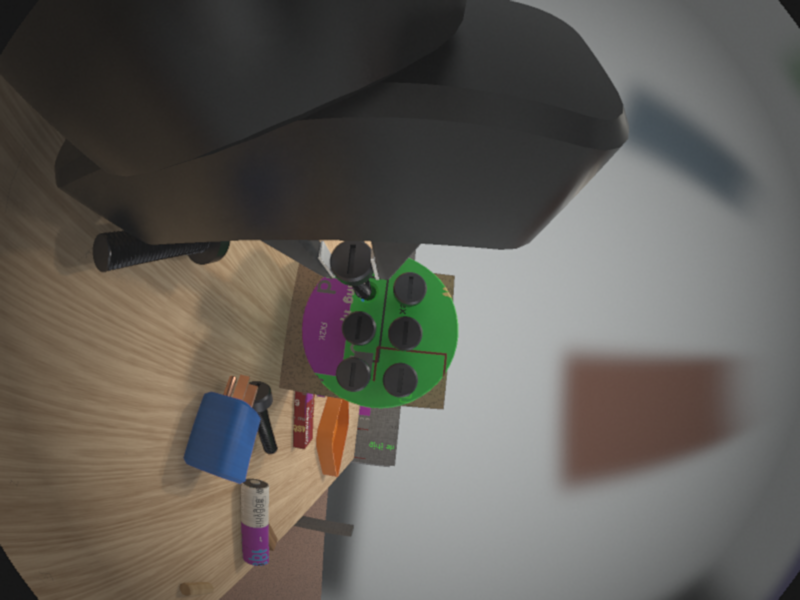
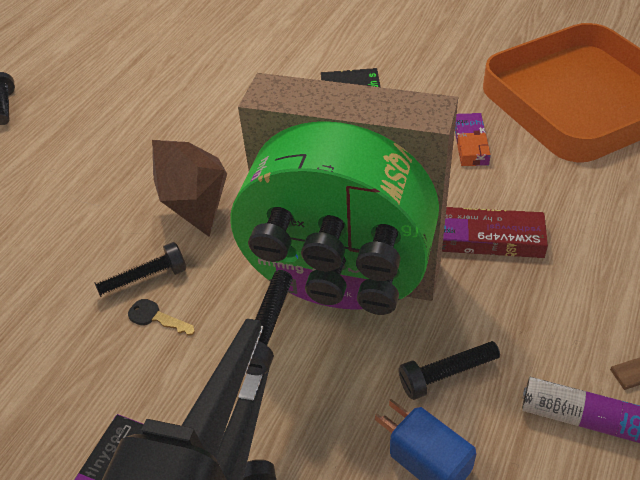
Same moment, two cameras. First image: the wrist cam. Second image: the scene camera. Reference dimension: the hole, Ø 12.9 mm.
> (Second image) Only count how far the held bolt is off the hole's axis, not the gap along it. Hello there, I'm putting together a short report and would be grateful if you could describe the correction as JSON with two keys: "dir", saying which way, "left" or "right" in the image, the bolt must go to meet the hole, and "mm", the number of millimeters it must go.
{"dir": "left", "mm": 4}
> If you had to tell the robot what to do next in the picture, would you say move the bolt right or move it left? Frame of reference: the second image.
I'd say move it left.
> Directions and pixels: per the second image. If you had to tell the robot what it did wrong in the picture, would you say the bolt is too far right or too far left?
I'd say it's too far right.
